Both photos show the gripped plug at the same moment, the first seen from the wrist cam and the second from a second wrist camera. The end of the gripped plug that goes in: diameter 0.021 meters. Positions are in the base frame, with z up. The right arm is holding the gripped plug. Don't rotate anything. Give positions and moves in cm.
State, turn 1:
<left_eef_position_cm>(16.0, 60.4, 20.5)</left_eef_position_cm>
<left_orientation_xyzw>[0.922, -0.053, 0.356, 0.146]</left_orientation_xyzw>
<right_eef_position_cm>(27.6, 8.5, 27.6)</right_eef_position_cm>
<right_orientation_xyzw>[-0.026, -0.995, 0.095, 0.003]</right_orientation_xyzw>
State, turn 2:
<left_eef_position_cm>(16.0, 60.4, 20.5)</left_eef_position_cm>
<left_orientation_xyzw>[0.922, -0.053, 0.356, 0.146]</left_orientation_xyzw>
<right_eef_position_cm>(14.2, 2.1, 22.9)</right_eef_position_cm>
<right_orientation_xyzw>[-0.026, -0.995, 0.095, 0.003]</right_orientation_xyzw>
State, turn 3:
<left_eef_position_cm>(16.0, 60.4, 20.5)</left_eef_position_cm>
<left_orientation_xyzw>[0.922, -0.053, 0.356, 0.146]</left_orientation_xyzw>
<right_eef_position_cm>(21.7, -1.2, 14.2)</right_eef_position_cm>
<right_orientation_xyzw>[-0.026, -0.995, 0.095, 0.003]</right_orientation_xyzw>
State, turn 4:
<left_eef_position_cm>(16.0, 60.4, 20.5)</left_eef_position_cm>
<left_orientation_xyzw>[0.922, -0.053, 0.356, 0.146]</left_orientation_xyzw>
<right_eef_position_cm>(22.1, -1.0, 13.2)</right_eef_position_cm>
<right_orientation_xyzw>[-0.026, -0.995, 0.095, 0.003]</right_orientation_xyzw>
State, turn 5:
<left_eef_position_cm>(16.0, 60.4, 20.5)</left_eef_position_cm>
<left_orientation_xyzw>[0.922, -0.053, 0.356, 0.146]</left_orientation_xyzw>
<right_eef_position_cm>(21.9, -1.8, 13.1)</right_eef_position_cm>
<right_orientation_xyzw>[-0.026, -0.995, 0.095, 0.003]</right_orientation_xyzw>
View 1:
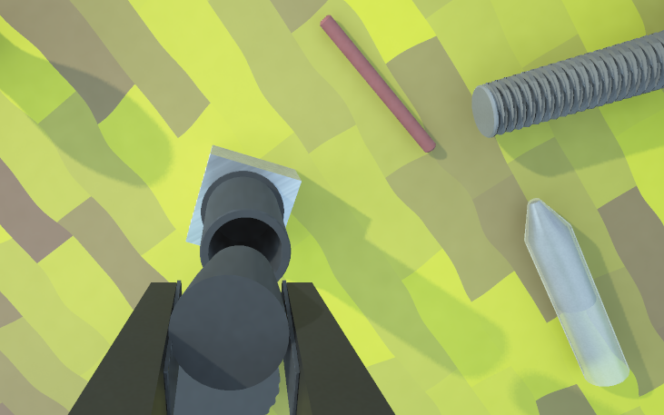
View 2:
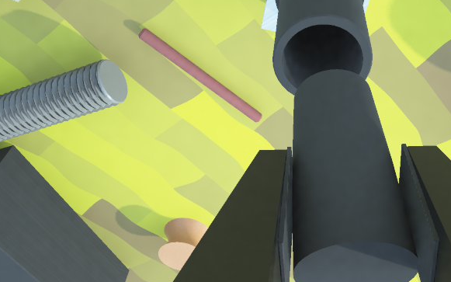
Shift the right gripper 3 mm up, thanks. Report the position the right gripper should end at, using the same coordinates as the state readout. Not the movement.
(21.9, -1.8, 13.4)
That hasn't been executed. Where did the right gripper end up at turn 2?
(14.2, 2.1, 22.9)
